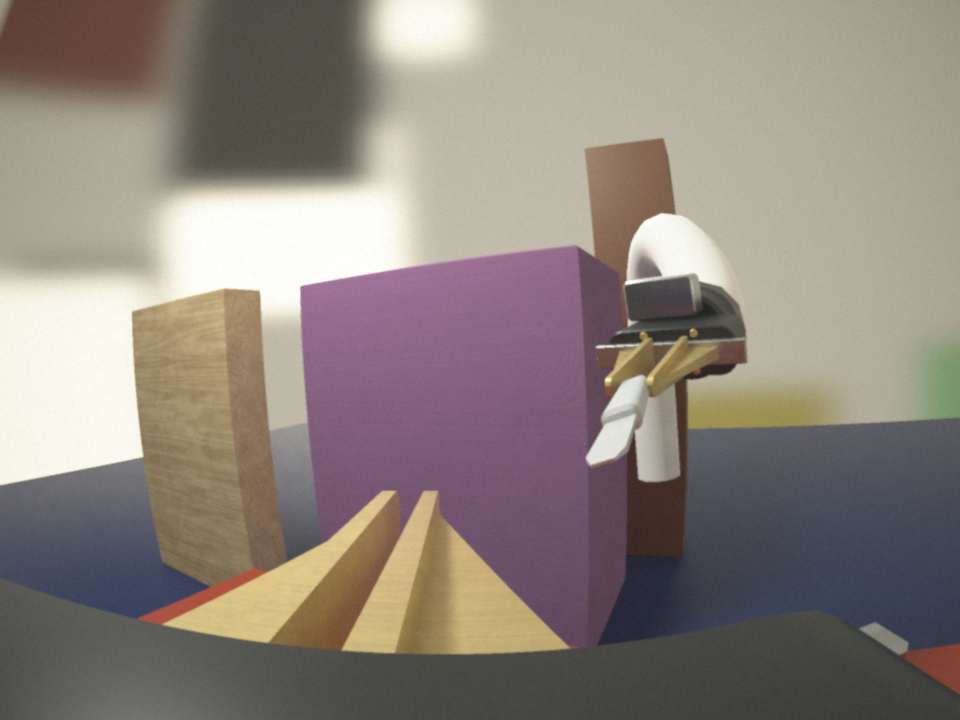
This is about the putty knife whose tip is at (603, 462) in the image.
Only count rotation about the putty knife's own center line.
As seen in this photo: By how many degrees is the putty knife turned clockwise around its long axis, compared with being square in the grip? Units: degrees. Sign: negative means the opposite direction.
-16

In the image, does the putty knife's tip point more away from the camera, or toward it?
toward
